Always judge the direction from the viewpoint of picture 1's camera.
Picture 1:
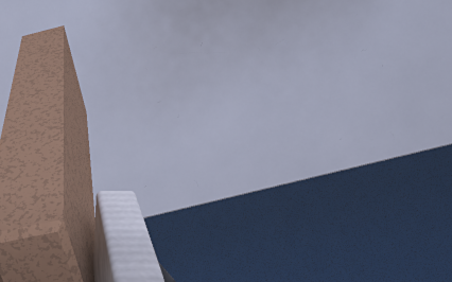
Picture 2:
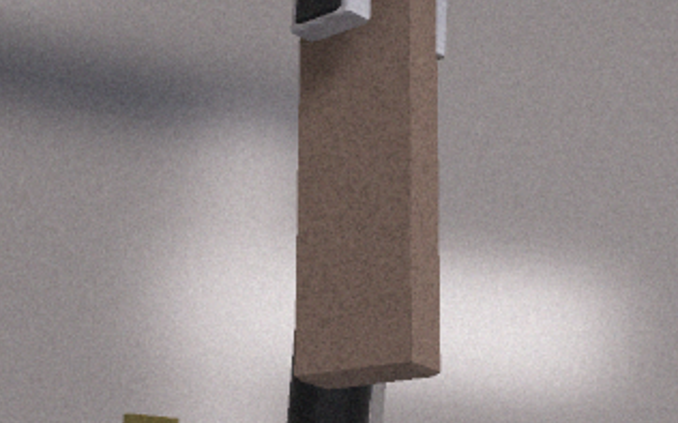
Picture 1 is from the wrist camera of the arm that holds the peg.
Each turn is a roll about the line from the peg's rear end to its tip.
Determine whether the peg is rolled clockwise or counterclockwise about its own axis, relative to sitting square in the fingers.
counterclockwise
